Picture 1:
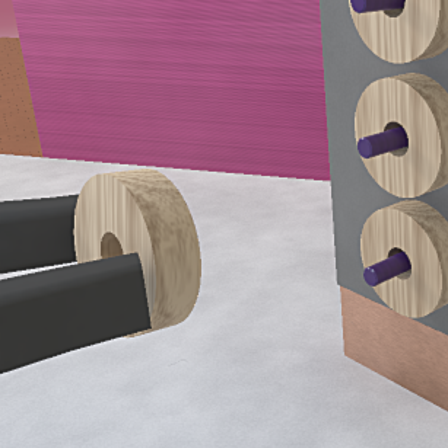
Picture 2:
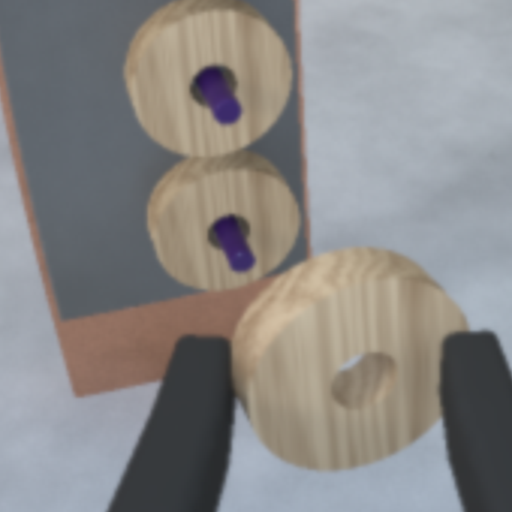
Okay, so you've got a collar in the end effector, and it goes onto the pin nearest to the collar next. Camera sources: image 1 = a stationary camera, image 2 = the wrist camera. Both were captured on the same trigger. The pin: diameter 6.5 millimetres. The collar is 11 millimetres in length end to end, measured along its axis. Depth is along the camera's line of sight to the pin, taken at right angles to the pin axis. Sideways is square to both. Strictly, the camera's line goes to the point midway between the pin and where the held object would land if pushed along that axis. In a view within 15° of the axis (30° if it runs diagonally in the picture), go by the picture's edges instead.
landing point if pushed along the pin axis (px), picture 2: [231, 149]
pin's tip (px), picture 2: [228, 113]
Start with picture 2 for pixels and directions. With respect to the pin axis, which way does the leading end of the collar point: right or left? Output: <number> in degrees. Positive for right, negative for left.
-3.5
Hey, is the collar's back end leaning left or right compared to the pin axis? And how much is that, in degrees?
right, 3.5 degrees
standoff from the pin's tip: 65.4 mm
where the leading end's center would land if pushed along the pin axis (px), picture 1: [364, 178]
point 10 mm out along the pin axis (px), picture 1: [337, 156]
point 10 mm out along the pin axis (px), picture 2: [241, 136]
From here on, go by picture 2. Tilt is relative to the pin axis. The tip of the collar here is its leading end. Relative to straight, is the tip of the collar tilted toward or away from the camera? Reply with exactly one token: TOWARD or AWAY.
AWAY
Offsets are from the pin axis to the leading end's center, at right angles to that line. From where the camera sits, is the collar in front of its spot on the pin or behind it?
behind
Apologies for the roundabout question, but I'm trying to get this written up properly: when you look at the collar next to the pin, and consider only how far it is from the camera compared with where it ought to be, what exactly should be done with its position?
Move it closer to the camera
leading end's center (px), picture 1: [157, 247]
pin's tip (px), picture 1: [363, 148]
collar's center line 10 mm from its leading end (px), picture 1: [115, 255]
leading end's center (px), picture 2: [339, 344]
